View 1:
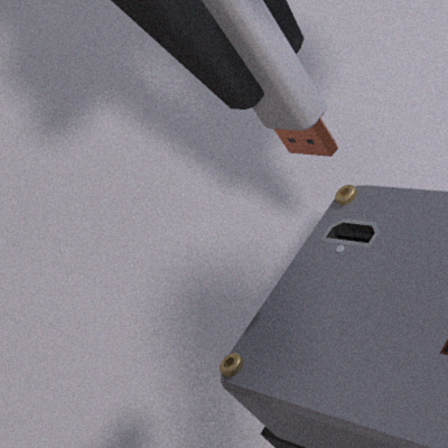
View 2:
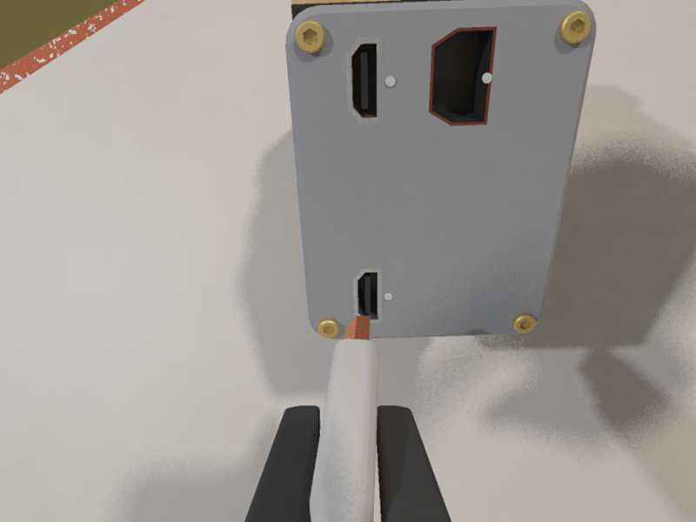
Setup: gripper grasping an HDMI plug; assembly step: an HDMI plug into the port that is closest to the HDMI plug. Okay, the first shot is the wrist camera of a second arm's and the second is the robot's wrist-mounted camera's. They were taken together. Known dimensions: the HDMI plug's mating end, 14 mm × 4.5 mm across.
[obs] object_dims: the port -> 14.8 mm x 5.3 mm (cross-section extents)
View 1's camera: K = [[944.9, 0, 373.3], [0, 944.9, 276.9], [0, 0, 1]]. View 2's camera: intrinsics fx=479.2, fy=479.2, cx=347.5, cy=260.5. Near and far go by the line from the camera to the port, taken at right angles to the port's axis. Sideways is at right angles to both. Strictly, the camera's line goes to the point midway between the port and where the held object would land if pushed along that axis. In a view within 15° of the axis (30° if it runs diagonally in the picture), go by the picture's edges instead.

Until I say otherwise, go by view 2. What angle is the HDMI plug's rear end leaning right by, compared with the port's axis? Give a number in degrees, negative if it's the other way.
-4
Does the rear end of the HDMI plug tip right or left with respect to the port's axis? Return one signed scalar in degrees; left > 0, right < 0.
4
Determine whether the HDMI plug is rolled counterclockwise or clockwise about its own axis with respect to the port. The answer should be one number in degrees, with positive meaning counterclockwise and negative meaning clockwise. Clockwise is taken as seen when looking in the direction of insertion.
-2
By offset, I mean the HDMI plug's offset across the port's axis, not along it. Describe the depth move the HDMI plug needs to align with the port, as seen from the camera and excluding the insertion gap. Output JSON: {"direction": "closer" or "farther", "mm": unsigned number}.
{"direction": "farther", "mm": 5.6}
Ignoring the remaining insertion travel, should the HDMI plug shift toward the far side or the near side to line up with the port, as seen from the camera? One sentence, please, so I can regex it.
It should shift toward the far side.
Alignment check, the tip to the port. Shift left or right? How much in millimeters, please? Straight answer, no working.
right, 2.6 mm
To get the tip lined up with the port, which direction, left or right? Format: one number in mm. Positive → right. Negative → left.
2.6
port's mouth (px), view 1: [351, 232]
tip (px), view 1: [316, 148]
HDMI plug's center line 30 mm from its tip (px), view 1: [245, 38]
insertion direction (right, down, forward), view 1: [0.48, 0.61, 0.63]
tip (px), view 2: [358, 342]
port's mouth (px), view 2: [367, 296]
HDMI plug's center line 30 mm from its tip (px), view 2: [347, 463]
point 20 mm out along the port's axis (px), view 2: [370, 344]
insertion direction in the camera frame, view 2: [0.00, -0.47, 0.88]
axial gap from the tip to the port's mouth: 26.5 mm
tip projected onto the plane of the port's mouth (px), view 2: [356, 279]
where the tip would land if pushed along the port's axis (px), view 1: [373, 225]
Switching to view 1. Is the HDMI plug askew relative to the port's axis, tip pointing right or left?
left
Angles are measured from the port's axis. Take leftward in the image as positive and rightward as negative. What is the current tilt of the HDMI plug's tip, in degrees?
4°
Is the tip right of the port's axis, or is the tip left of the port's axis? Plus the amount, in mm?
right, 5.2 mm
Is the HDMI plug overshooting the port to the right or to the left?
right
